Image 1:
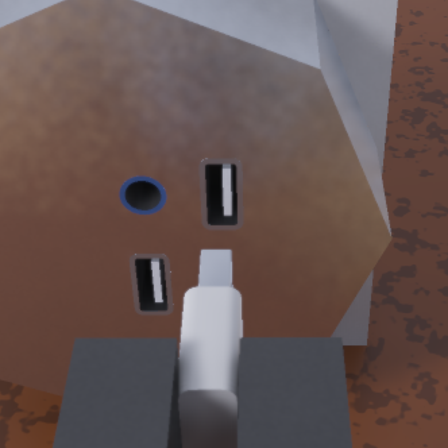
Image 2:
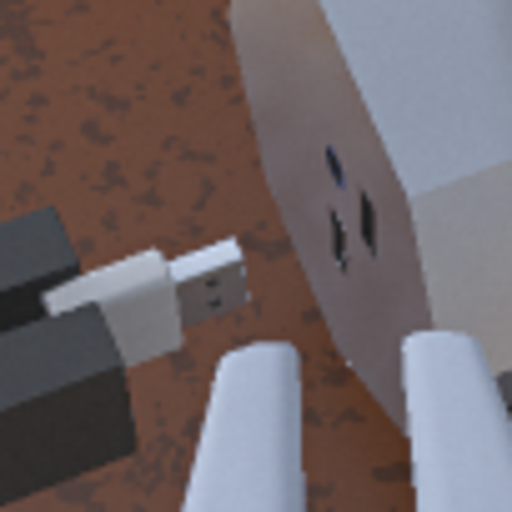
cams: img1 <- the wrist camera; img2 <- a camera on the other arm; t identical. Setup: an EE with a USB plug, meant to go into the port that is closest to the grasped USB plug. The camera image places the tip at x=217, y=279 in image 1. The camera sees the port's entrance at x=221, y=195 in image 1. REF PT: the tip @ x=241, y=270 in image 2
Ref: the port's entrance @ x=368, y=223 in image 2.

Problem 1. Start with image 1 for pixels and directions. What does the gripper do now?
It's lined up and straight, so push it straight in.

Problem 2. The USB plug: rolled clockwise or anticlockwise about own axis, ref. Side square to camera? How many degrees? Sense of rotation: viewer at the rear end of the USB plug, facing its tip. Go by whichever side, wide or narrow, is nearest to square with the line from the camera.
anticlockwise, 4°
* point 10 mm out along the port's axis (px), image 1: x=219, y=231
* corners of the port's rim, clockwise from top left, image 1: x=204, y=163, x=236, y=163, x=237, y=225, x=207, y=225
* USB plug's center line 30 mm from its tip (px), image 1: x=210, y=429
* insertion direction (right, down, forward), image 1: [0.01, -0.64, 0.77]
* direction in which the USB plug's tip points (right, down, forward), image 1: [0.01, -0.64, 0.77]
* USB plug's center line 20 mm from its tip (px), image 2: x=123, y=315
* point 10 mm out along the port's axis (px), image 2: x=312, y=244
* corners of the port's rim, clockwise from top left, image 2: x=360, y=186, x=373, y=209, x=375, y=259, x=362, y=236
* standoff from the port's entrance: 22.3 mm
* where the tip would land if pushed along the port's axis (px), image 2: x=368, y=222
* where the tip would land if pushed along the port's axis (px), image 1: x=221, y=194
